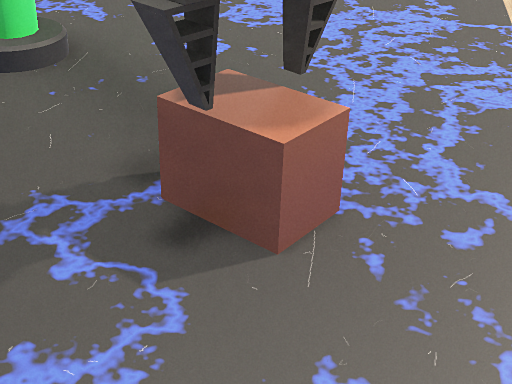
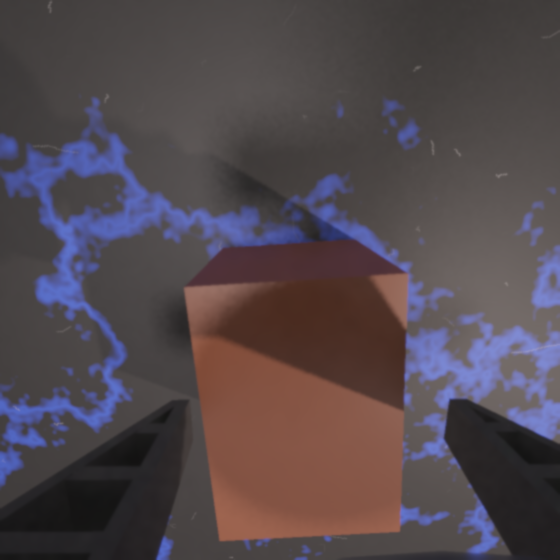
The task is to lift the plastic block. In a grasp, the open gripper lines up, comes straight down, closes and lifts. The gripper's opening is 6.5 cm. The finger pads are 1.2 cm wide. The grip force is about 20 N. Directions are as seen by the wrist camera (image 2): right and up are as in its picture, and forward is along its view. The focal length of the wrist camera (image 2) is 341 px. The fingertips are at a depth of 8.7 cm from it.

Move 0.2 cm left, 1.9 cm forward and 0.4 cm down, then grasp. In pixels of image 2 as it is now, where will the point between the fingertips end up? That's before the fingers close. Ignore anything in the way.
(305, 406)

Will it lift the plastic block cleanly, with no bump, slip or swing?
Yes.

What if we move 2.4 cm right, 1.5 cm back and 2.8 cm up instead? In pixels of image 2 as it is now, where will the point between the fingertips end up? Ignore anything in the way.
(439, 316)

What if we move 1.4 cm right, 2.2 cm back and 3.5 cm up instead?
(408, 283)

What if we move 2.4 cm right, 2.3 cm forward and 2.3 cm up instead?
(386, 318)

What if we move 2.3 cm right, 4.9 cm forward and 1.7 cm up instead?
(363, 327)

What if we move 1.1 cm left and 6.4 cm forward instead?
(277, 360)

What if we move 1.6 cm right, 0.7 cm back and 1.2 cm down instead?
(392, 483)

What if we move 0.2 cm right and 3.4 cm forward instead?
(312, 380)

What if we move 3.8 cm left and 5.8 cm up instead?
(171, 194)
